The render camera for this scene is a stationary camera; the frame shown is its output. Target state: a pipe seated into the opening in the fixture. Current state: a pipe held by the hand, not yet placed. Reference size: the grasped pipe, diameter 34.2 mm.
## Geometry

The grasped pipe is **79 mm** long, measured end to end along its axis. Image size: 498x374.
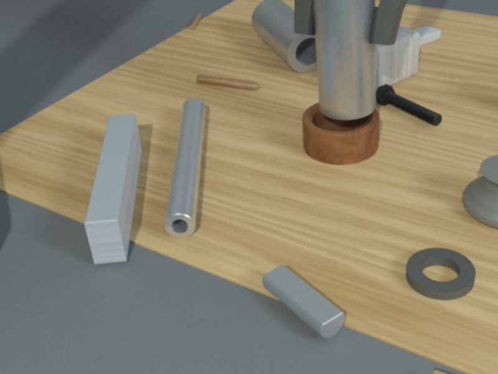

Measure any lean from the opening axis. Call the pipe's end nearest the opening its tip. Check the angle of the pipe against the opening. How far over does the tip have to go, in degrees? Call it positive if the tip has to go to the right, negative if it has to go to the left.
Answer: -2°
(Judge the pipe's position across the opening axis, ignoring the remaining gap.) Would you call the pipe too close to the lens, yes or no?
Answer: No
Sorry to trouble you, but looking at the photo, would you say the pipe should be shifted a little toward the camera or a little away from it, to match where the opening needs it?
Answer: toward
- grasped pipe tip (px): (347, 106)
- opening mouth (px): (340, 115)
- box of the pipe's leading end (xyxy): [319, 94, 375, 119]
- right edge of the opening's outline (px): (369, 115)
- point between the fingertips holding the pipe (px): (343, 38)
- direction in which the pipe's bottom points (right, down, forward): [0.10, 0.83, 0.54]
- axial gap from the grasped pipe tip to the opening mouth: 3.6 mm
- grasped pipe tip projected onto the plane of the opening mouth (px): (347, 111)
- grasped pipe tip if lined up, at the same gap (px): (340, 110)
